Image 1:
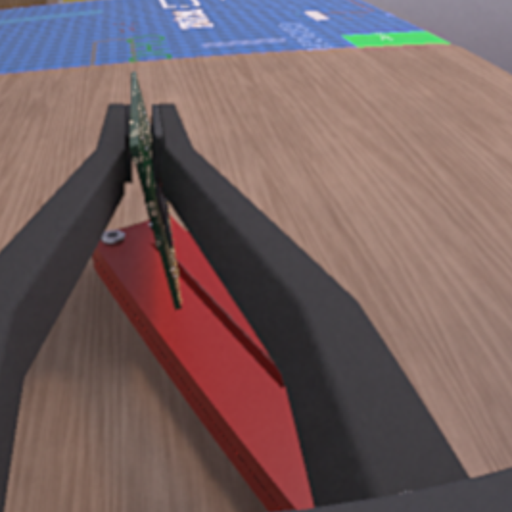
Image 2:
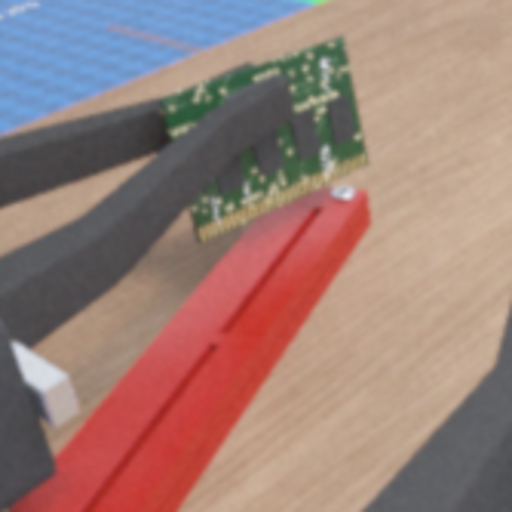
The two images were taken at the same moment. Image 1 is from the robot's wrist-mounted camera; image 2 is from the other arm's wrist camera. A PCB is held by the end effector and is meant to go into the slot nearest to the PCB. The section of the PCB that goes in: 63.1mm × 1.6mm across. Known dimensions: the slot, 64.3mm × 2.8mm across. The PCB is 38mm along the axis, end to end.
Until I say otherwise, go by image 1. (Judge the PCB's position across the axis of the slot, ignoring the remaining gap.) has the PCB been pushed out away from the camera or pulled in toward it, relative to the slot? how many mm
pushed out away from the camera, 15.1 mm
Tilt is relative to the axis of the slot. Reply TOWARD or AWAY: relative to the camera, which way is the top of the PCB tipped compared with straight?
AWAY
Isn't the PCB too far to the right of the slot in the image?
No
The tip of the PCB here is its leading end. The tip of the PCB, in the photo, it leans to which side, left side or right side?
right
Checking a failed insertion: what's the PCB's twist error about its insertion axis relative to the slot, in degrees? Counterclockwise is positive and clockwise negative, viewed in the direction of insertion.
-23°
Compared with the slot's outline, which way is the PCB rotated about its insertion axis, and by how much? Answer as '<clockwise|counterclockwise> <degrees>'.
clockwise 23
